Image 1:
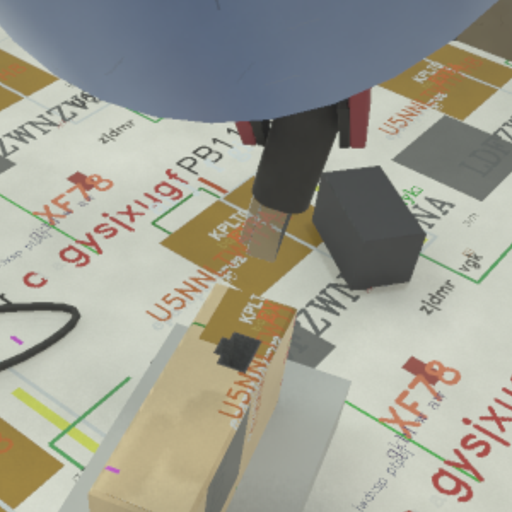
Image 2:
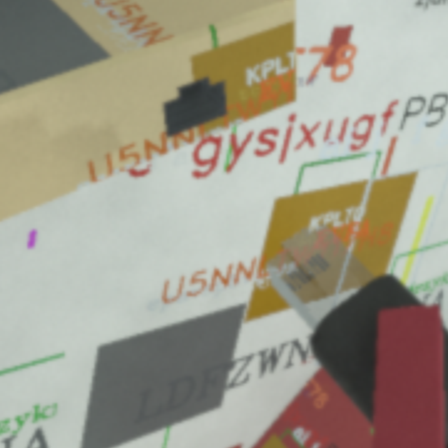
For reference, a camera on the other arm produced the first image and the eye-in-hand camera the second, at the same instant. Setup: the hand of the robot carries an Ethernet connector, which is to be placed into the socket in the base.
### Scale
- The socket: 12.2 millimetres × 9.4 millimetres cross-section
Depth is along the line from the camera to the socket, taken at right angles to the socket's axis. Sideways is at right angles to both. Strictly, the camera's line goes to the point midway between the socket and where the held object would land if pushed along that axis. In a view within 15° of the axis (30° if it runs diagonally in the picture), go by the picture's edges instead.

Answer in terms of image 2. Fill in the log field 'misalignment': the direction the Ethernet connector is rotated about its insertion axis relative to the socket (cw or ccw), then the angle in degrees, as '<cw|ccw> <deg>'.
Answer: ccw 11
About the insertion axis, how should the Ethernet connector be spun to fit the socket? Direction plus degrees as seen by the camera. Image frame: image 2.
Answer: CW 11°
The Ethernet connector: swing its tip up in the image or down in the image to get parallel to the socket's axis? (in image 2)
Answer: Down
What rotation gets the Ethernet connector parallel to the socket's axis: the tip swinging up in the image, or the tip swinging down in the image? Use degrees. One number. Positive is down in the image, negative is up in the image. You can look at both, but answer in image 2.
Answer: 3
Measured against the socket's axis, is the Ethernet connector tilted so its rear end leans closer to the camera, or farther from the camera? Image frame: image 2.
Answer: Farther
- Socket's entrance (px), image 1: [239, 352]
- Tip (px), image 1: [263, 243]
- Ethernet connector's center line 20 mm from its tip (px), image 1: [289, 167]
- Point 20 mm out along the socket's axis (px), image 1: [247, 297]
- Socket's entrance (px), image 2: [195, 109]
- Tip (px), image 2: [296, 252]
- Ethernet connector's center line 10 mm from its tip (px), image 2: [333, 292]
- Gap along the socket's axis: 41.7 mm
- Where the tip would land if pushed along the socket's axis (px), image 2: [173, 132]
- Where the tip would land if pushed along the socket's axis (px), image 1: [244, 368]
